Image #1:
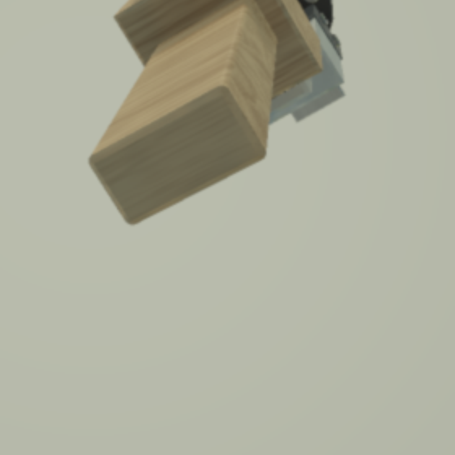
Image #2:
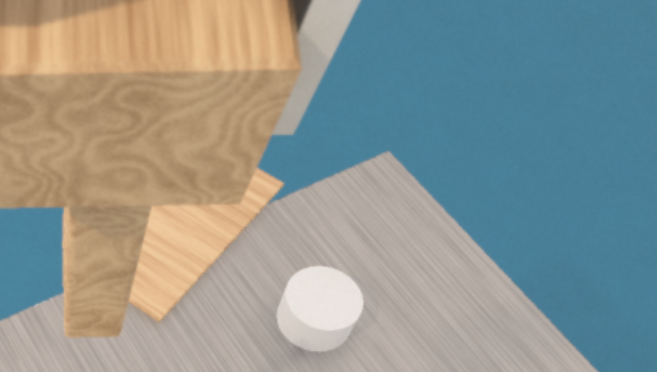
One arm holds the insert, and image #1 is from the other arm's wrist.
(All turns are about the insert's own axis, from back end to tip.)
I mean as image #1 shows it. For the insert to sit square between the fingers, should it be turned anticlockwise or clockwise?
anticlockwise
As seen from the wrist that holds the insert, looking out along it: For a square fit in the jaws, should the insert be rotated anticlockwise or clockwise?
clockwise
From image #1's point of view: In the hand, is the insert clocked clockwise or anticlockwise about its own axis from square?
clockwise
